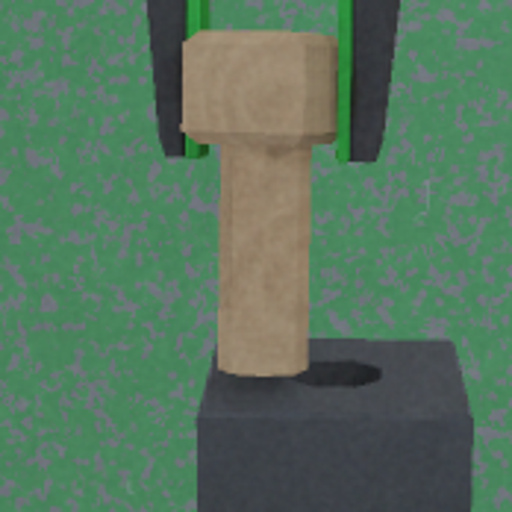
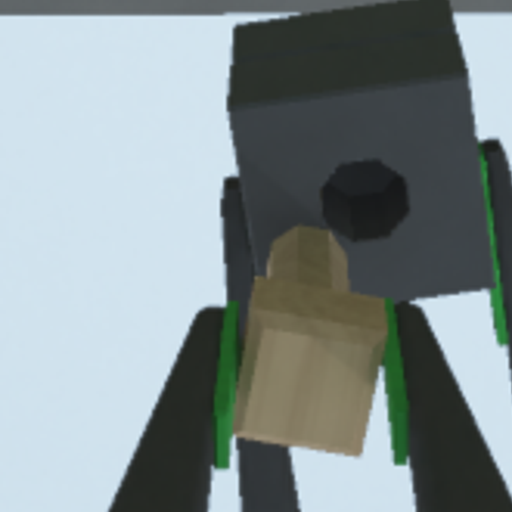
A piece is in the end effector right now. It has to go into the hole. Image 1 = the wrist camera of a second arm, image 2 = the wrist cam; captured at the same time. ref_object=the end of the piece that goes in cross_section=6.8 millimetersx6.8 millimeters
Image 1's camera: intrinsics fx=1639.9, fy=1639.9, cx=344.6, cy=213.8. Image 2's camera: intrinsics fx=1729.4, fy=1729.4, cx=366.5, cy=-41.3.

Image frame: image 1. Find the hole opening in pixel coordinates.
(335, 372)

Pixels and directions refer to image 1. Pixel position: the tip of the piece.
(262, 368)

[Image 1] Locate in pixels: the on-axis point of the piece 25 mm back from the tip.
(267, 62)

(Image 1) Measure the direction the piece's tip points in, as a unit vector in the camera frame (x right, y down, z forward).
[-0.02, 1.00, 0.07]

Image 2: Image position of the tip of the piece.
(306, 263)

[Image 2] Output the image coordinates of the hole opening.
(364, 201)

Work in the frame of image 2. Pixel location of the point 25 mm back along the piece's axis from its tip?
(307, 376)

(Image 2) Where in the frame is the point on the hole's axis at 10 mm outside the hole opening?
(369, 252)

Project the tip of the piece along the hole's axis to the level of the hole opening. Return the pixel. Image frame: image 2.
(306, 254)

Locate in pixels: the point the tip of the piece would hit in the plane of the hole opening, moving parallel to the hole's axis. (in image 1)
(262, 388)

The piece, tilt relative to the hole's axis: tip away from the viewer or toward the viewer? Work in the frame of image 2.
Away

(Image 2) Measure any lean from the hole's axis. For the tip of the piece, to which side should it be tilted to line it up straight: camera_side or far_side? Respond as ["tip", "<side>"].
["tip", "camera_side"]

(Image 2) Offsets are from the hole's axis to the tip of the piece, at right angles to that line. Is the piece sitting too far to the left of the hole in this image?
Yes

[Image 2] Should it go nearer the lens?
Yes

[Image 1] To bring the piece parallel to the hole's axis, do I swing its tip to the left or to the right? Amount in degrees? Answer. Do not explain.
Right, 0.9 degrees

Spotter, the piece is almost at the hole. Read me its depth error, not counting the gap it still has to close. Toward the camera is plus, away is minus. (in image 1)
+4.3 mm

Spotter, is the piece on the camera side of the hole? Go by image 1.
Yes

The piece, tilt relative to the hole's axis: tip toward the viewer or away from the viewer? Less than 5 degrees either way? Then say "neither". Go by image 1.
Toward

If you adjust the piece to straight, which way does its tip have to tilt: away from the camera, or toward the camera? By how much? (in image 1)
Away from the camera, 7.3 degrees
